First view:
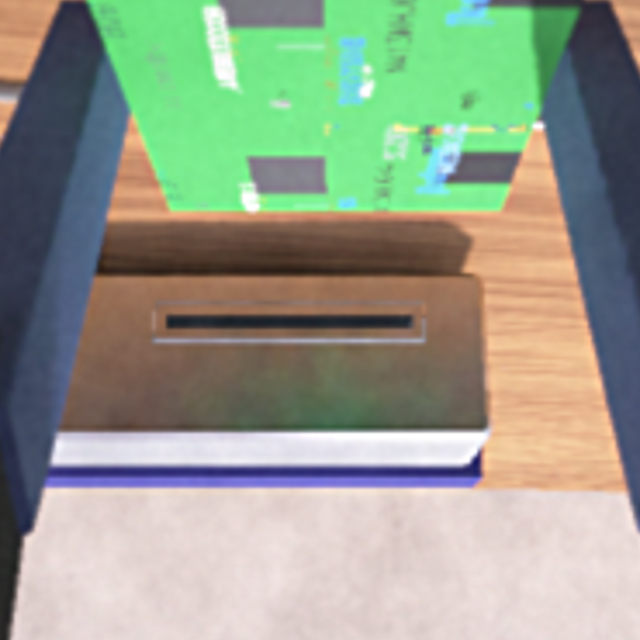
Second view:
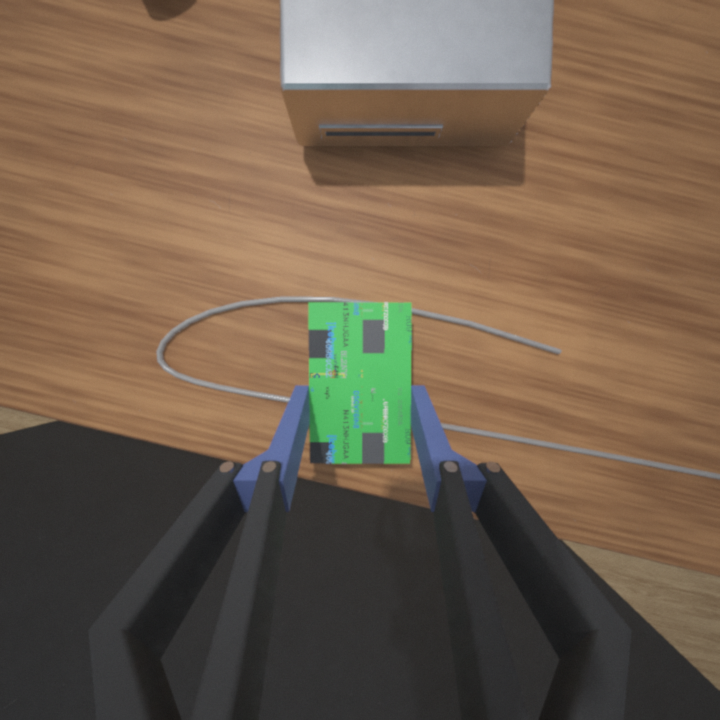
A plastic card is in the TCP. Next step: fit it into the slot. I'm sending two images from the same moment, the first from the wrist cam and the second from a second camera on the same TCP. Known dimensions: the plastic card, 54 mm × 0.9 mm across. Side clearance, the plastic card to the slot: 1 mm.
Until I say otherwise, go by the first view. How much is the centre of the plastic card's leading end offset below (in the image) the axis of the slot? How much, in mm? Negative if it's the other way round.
0.8

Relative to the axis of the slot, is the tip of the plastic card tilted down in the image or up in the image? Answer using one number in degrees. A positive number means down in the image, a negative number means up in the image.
0

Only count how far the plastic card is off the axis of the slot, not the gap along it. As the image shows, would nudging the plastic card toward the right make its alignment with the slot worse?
Yes

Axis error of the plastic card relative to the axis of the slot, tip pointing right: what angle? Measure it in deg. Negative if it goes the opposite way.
0
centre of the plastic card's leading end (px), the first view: [335, 209]
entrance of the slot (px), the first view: [289, 321]
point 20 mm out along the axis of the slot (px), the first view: [286, 300]
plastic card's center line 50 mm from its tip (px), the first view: [335, 90]
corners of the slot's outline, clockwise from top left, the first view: [166, 314], [412, 314], [413, 328], [165, 328]
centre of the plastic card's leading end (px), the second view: [359, 302]
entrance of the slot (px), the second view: [380, 133]
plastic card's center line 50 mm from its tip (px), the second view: [359, 397]
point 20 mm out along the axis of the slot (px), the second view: [380, 174]
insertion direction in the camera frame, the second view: [0.00, -1.00, -0.05]
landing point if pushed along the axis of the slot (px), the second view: [359, 132]
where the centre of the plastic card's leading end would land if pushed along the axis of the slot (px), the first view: [335, 324]

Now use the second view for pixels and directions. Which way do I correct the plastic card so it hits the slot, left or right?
right
